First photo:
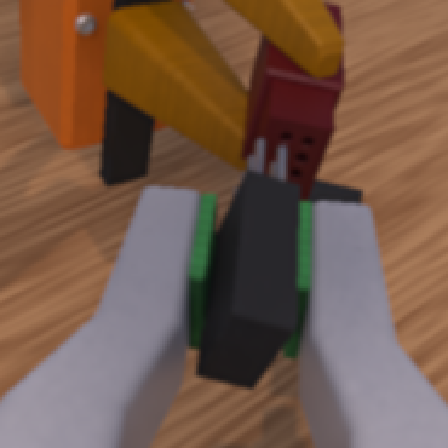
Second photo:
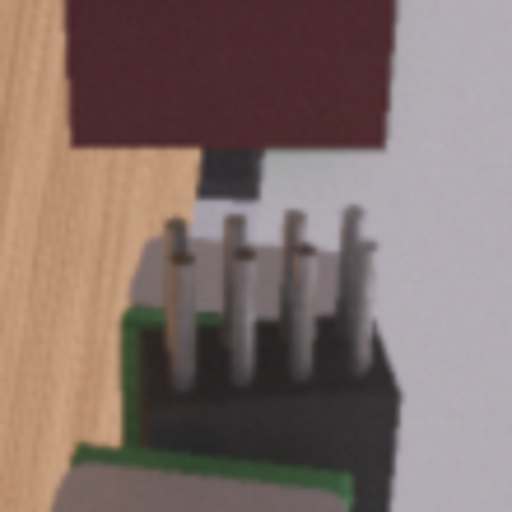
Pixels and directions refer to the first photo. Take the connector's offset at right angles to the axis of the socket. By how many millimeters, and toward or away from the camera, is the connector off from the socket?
3.4 mm toward the camera.

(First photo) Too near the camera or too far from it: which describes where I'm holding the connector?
Too near the camera.

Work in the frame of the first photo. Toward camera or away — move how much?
3.4 mm away from the camera.

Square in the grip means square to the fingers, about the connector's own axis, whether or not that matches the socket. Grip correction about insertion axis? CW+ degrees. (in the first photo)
-17°

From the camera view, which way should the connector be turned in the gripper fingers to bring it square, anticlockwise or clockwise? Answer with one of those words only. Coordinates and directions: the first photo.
anticlockwise

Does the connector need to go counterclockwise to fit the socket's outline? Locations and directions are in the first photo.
Yes

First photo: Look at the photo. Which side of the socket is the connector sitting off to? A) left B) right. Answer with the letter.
A
